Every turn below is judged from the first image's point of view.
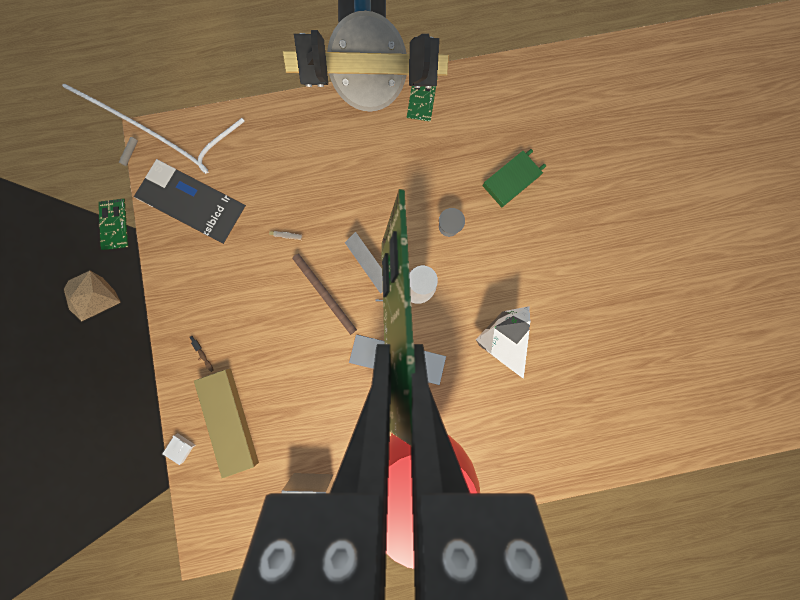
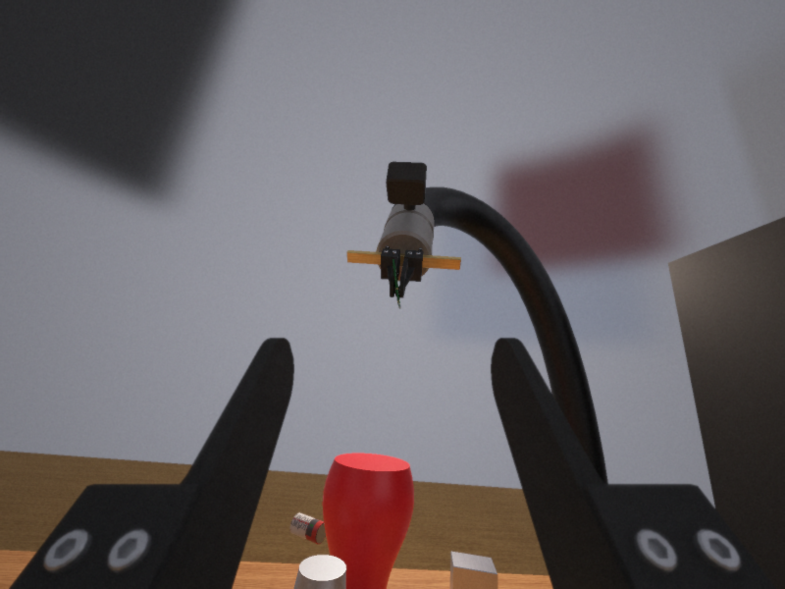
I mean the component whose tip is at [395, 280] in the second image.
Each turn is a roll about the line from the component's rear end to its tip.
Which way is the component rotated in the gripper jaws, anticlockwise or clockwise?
clockwise

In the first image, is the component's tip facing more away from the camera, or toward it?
away

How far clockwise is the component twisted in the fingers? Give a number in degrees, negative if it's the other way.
12
